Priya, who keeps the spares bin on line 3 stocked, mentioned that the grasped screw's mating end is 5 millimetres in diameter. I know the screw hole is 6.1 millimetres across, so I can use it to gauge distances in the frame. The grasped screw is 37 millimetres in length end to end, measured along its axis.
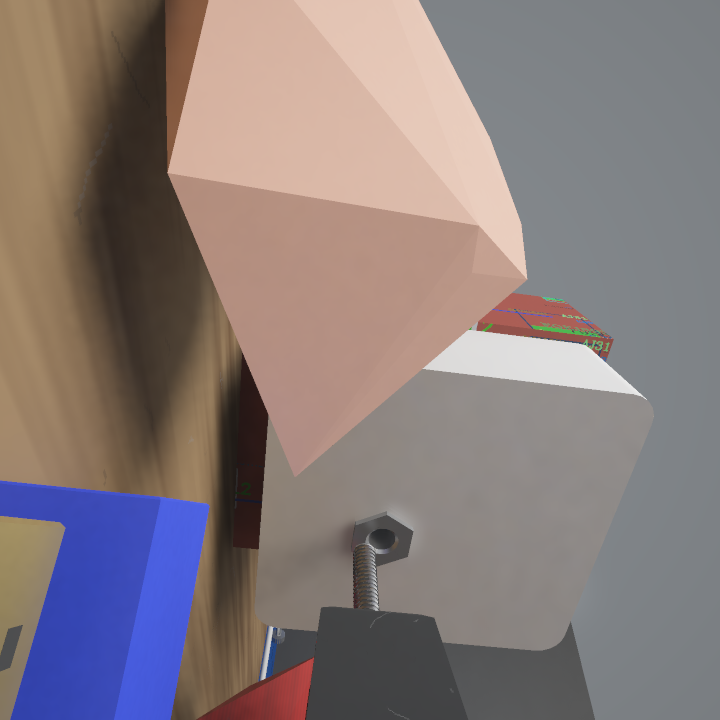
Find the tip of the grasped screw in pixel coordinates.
(364, 551)

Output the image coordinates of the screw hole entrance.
(382, 541)

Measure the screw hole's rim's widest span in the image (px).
27

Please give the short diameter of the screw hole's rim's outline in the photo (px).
21

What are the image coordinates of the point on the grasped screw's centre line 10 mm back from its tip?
(365, 587)

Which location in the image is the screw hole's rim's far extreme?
(382, 551)

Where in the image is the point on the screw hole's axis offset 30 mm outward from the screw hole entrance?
(390, 670)

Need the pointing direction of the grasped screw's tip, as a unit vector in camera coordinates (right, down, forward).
[-0.02, -0.34, 0.94]

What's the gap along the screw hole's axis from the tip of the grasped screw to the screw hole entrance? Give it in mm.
4 mm

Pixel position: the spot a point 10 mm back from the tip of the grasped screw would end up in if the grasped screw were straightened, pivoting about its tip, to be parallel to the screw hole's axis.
(365, 589)

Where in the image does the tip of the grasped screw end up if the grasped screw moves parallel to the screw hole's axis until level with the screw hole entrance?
(364, 539)

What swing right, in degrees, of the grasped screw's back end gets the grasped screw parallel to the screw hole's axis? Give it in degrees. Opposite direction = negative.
-0.7

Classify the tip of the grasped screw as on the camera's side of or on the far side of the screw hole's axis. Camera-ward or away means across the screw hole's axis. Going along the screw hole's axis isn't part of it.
camera's side

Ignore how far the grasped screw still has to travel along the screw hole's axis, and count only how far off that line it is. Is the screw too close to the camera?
Yes.

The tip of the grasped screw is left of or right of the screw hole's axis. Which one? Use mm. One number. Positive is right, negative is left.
-4

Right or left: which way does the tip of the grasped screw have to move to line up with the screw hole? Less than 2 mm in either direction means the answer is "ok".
right
